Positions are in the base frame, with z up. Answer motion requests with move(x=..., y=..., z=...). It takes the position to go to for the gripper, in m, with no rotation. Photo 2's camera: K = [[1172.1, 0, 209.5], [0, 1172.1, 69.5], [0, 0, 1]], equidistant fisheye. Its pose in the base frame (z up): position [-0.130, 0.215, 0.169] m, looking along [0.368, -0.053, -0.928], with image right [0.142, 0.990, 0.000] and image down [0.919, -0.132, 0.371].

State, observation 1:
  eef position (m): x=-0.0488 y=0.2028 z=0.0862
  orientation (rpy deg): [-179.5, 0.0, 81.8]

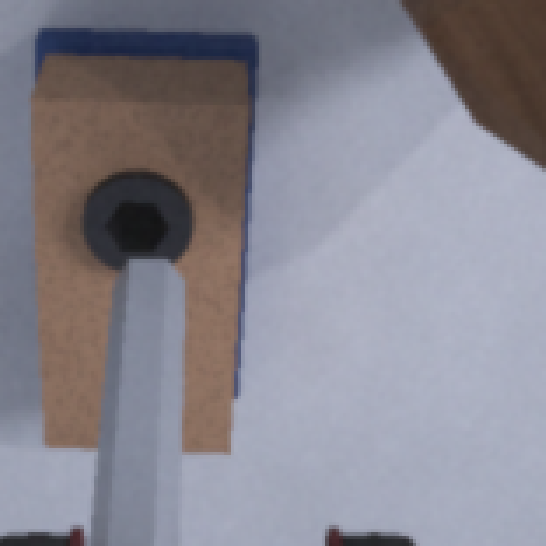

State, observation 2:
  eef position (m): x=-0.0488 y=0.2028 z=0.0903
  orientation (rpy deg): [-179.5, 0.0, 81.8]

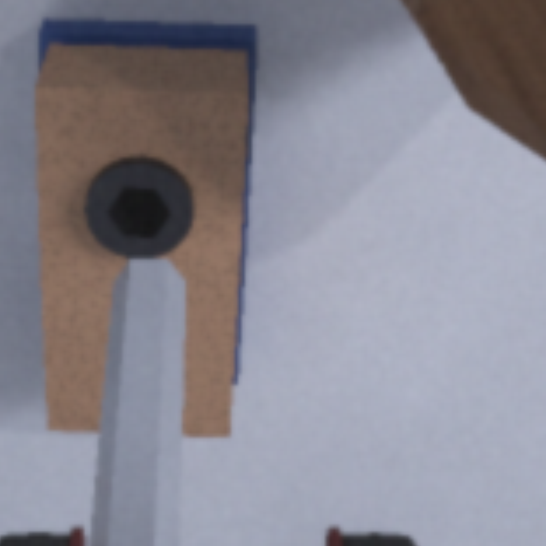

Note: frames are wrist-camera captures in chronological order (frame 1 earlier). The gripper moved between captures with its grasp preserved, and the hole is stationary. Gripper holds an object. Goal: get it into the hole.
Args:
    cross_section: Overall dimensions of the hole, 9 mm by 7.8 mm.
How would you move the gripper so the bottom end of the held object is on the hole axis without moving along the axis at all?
move(x=-0.0441, y=0.1993, z=0.0903)
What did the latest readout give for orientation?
[-179.5, 0.0, 81.8]
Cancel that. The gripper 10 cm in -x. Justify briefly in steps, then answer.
Now at x=-0.0488 y=0.2028 z=0.0903
Move by x=-0.1000 y=0.0000 z=0.0000
x: -0.0488 - 0.1000 = -0.1488
y: 0.2028 + 0.0000 = 0.2028
z: 0.0903 + 0.0000 = 0.0903
So: move(x=-0.1488, y=0.2028, z=0.0903)
